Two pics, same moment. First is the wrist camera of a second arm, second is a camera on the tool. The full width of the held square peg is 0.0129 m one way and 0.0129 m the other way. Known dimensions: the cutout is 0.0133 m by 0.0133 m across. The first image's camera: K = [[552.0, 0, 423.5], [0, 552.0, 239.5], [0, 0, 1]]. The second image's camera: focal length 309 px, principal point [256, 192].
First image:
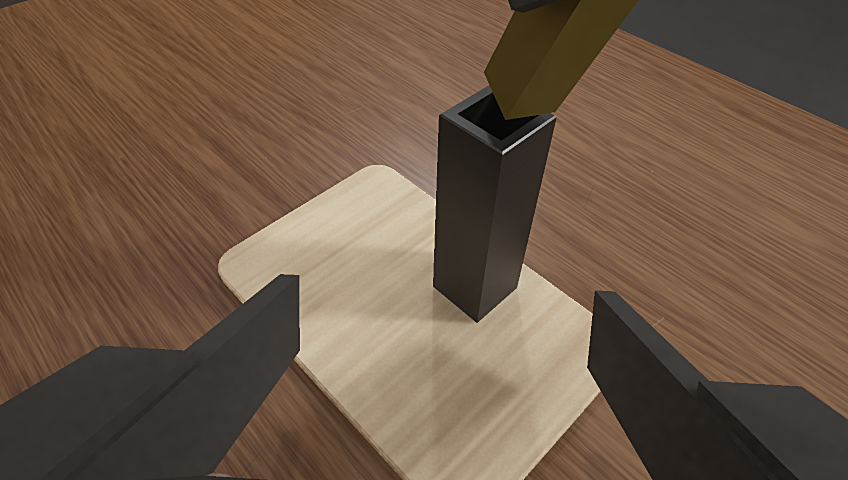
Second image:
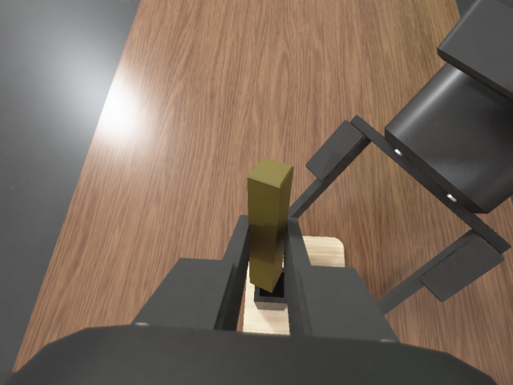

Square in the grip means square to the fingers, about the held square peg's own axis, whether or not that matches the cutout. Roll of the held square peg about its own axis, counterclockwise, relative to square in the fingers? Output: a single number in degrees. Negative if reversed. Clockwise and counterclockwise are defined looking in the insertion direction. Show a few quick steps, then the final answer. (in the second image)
Across its leading end, its midline runs from [255, 274] to [275, 282]
Square in the fingers, that would run from [254, 277] to [276, 279]
So it's rolled about 22° clockwise
Answer: -22
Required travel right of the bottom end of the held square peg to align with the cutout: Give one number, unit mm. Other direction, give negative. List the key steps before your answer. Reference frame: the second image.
Leading end at [265, 278], cutout at [272, 284]
Gap along the axis ≈ 4.9 mm
Pushed straight in, it lands at [265, 279]
Its miss has a component of 6.2 px left
Scale that way ≈ 1.81 px/mm
Offset = 6.2 / 1.81 = 3.4 mm
Answer: 3.4
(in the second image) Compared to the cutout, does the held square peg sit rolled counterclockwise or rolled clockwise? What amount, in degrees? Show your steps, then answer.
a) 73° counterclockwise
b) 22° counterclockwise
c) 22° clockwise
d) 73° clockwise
Across its leading end, its midline runs from [255, 274] to [275, 282]
Matched to the cutout, that would run from [254, 277] to [276, 279]
So it's rolled about 22° clockwise
Answer: c
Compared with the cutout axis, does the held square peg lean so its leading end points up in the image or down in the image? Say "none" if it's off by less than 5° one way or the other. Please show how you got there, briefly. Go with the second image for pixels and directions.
Leading end at [265, 278]
50 mm back along its center line: [268, 218]
If it were straight, that would be at [264, 258]
The difference has a component of 42.3 px up in the image
At about 2.38 px/mm, that's 42.3 / 2.38 = 17.8 mm
Its top leans asin(17.8 / 50) = 21° that way, so its leading end points down in the image
Answer: down
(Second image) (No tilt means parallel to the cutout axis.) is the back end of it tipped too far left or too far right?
right
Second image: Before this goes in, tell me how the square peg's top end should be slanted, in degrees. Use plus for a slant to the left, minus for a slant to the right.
+2°
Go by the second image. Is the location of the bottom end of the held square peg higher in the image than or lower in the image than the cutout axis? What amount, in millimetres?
higher, 2.4 mm
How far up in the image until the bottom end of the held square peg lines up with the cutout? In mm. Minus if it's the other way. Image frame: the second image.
-2.4
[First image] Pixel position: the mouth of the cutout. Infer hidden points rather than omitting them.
[498, 114]
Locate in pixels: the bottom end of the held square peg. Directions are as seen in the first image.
[518, 94]
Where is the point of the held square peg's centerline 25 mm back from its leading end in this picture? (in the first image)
[572, 7]
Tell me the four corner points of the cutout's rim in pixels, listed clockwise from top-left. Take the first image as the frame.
[456, 113], [495, 90], [539, 115], [501, 140]
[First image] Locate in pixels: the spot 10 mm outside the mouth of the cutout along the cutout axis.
[503, 76]
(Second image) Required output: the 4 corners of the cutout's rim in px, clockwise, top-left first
[260, 271], [284, 272], [283, 297], [259, 296]
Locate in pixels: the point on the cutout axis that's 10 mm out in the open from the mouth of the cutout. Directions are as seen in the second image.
[272, 281]
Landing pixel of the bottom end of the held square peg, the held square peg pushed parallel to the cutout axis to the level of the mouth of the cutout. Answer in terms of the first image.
[515, 112]
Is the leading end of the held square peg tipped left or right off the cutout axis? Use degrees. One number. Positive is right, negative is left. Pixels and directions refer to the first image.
-16
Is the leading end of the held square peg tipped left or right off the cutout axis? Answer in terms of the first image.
left
